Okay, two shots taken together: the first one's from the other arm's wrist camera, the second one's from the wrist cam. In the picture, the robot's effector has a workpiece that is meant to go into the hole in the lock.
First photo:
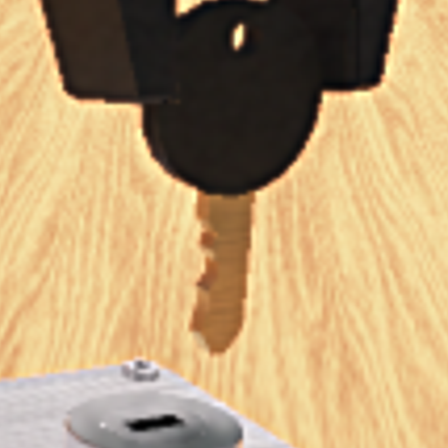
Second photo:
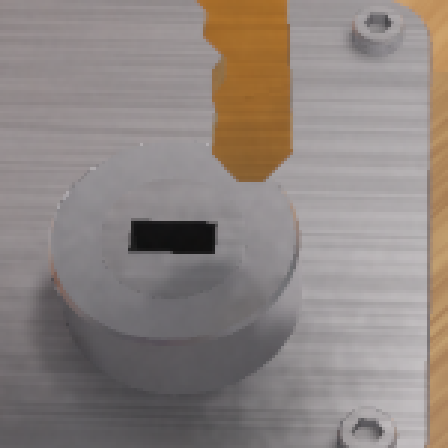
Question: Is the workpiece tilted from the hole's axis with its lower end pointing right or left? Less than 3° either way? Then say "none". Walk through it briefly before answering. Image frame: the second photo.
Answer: Lower end at [250, 168]
10 mm back along its center line: [242, 65]
If it were straight, that would be at [242, 65]
The difference has a component of 0.0 px right
At about 13.82 px/mm, that's 0.0 / 13.82 = 0.0 mm
Its rear end leans asin(0.0 / 10) = 0° that way
Answer: none

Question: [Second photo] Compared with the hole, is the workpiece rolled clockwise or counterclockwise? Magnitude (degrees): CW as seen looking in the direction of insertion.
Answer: counterclockwise, 2°

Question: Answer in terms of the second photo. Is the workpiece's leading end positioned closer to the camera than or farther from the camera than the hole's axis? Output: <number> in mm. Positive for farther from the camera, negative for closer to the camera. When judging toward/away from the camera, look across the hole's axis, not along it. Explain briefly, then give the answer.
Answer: The second photo: lower end at [250, 168], hole at [173, 237]
The first photo: lower end at [212, 351], hole at [154, 423]
Let g be the gap along the axis, d the offset away from the second photo's camera, and s the offset to the right in the second photo
s ≈ 7.1 mm
In the second photo it looks 4.2 mm out along the axis: 0.66 g + 0.75 d - 0.03 s = 4.2
In the first photo it looks 9.5 mm out along the axis: 0.93 g + 0.28 d + 0.25 s = 9.5
Solving: g = 8.9 mm, d = -1.9 mm
Answer: -1.9
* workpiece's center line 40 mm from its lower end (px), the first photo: [238, 31]
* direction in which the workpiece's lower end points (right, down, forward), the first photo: [-0.08, 0.96, 0.25]
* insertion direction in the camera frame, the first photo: [-0.08, 0.96, 0.25]
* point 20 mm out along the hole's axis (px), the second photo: [141, 43]
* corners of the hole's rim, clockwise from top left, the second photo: [132, 220], [217, 222], [215, 254], [128, 252]
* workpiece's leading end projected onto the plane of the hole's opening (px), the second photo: [256, 245]
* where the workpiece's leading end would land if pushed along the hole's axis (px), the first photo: [206, 416]
